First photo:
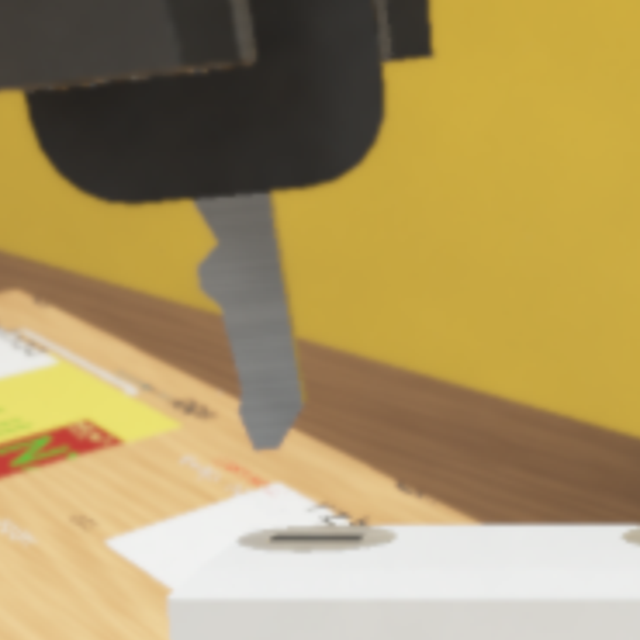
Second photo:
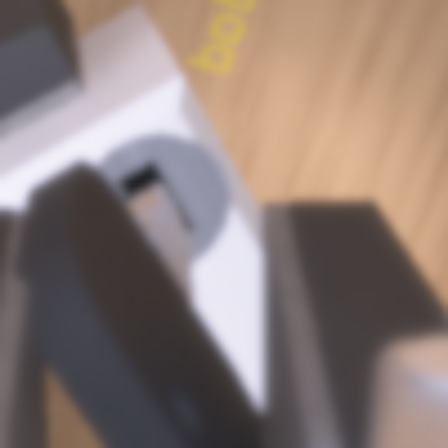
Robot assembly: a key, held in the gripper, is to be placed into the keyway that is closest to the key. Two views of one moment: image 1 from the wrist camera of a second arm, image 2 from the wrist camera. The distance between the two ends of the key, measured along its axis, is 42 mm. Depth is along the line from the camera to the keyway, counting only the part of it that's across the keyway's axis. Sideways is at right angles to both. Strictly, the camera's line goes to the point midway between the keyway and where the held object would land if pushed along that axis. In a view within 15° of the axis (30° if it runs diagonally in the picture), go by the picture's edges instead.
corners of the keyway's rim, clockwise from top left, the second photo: (115, 180), (153, 159), (194, 229), (157, 250)
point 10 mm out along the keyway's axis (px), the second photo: (176, 252)
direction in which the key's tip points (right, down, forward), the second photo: [-0.01, -0.33, 0.94]
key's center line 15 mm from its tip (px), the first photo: (234, 241)
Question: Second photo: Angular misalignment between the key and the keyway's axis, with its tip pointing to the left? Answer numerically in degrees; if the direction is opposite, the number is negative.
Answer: -7
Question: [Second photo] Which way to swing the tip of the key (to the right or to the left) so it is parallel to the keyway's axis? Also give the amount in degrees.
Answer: left, 7 degrees
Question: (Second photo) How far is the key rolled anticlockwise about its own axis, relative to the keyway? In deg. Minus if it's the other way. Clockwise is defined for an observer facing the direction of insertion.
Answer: +3
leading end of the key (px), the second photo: (152, 200)
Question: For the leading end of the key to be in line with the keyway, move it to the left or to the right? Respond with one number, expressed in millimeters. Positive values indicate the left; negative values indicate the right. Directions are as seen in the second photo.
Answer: -0.1
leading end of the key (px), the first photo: (269, 445)
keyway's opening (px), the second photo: (155, 205)
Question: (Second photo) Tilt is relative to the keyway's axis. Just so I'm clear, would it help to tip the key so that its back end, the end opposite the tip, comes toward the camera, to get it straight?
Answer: No
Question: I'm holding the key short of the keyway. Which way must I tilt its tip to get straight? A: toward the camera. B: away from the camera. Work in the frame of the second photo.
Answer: A
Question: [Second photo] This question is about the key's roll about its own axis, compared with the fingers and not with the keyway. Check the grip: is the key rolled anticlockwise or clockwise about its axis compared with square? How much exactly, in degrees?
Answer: anticlockwise, 31 degrees
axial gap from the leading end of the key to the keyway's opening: 7.1 mm
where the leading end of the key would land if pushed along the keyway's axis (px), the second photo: (138, 169)
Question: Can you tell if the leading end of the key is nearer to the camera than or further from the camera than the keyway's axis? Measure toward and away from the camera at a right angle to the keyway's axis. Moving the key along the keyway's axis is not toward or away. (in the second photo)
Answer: nearer
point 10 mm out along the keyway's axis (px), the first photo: (311, 407)
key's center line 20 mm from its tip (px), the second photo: (155, 304)
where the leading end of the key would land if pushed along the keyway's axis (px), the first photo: (274, 537)
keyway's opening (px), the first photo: (317, 538)
